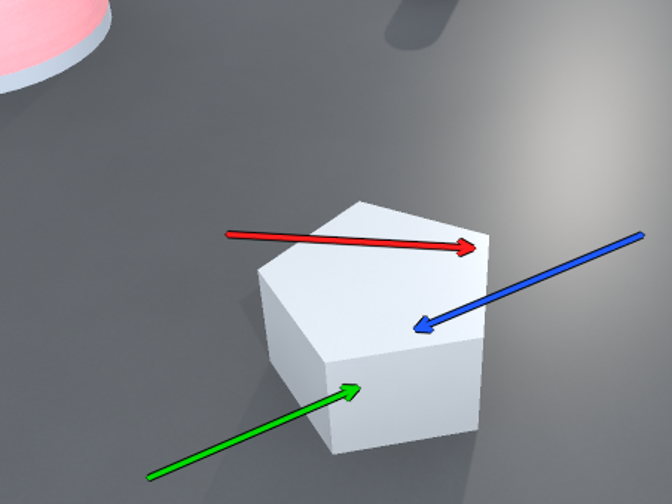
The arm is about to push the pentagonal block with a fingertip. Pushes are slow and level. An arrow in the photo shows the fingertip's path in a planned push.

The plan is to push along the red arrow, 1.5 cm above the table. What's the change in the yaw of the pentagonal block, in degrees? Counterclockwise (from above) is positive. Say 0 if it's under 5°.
-43
